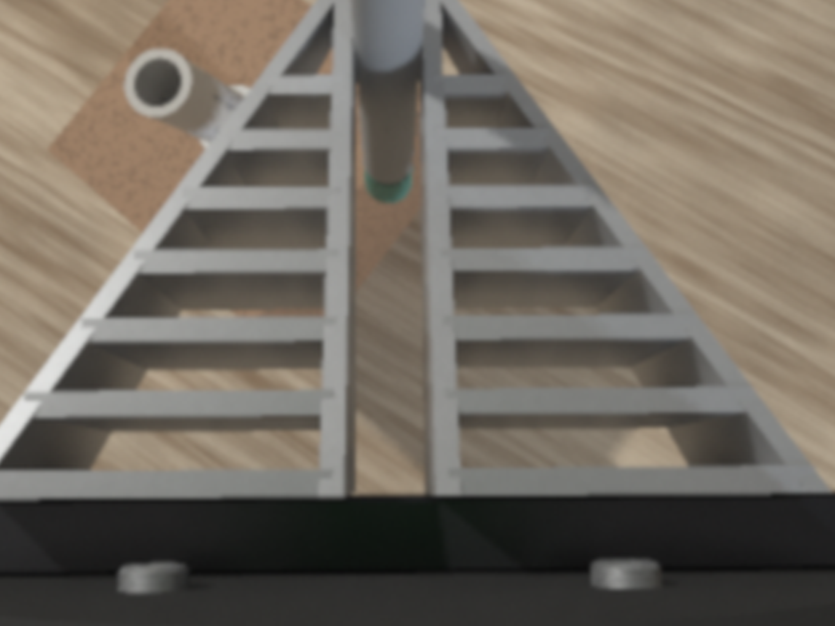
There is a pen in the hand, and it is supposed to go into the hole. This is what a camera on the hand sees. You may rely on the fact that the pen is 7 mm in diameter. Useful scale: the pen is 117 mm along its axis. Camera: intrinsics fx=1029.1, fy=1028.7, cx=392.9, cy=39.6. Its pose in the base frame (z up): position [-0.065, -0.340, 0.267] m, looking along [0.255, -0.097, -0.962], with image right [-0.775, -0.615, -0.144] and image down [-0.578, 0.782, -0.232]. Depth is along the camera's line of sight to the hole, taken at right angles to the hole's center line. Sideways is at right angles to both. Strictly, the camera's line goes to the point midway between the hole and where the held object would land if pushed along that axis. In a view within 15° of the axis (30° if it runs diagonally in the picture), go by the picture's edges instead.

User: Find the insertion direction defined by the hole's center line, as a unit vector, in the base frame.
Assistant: [0.00, 0.00, -1.00]

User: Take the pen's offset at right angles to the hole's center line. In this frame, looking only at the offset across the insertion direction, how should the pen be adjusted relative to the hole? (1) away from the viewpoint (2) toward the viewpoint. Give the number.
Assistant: 1

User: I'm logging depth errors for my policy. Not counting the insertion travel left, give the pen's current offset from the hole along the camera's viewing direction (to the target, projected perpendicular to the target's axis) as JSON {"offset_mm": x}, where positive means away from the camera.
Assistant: {"offset_mm": -44.1}

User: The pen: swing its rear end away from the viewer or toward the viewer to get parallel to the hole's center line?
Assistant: away

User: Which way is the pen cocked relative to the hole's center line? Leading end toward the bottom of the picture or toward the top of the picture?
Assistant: down

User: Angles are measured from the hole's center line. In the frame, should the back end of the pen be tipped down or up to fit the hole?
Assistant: down

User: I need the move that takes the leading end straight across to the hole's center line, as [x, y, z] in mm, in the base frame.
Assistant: [42.9, 10.9, 0.0]

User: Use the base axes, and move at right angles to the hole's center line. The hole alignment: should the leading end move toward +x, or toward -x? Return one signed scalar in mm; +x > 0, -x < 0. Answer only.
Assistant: +42.9

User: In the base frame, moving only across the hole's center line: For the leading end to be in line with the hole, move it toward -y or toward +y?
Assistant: +y

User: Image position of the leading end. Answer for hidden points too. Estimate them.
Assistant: (388, 182)

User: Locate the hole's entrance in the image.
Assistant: (157, 82)

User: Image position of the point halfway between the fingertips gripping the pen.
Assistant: (387, 11)

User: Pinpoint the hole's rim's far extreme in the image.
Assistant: (137, 71)

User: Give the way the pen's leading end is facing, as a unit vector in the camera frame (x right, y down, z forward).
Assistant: [0.00, 0.40, 0.92]

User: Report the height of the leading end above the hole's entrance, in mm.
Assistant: 10.0

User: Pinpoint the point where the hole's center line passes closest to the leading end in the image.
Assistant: (134, 70)

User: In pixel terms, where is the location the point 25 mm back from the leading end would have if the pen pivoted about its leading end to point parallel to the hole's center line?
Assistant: (358, 162)

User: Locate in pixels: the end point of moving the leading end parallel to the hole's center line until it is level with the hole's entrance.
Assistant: (397, 188)

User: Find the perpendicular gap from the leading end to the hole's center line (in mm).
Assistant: 44.3
